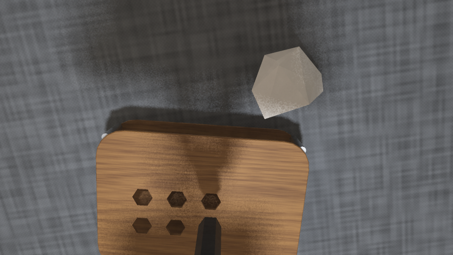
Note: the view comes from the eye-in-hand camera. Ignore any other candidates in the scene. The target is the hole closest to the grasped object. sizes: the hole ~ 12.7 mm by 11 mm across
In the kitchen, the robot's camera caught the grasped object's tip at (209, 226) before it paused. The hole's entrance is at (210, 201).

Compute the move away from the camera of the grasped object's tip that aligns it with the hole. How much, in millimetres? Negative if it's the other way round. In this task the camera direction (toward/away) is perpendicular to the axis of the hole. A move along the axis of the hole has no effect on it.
1

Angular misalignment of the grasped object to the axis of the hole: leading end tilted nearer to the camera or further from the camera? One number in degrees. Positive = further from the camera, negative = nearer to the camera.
0
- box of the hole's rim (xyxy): [201, 193, 220, 209]
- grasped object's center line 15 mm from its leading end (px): (208, 242)
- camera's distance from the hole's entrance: 21.5 cm
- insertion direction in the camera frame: [-0.01, -0.25, 0.97]
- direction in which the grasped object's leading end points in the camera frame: [-0.01, -0.25, 0.97]
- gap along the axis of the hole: 31 mm
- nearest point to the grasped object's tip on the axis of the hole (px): (209, 227)
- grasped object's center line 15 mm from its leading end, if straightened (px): (208, 242)
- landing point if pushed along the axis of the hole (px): (211, 200)
